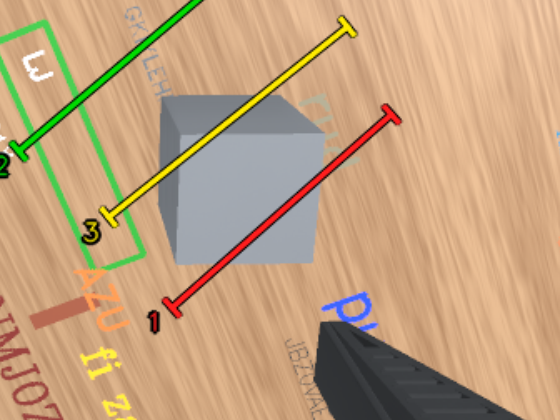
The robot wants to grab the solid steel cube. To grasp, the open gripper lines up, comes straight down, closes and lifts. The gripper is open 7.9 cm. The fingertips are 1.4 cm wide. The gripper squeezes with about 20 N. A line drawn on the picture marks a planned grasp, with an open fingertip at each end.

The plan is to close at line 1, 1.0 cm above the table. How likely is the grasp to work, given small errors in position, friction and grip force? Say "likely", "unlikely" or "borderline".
unlikely
